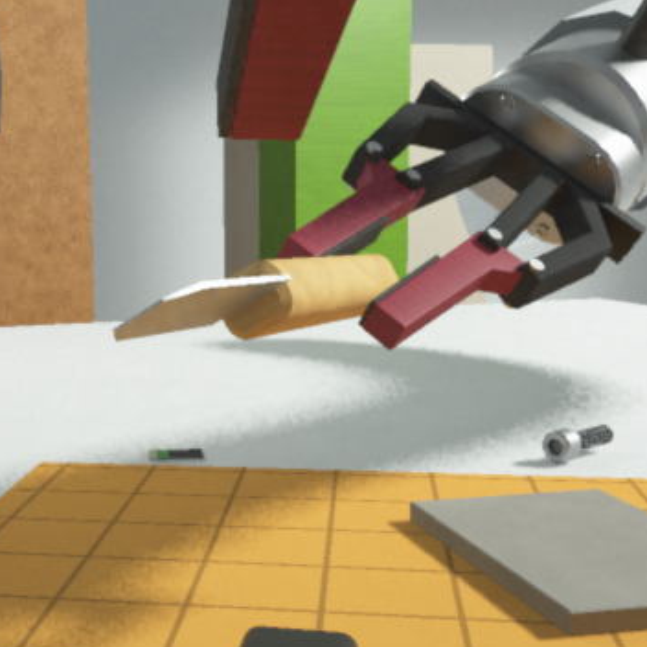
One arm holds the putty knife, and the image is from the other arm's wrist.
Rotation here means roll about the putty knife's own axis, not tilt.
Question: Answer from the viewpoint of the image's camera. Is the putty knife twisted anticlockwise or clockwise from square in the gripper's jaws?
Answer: Clockwise
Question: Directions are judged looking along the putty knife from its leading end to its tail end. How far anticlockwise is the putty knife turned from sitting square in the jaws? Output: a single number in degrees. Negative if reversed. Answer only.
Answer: -24
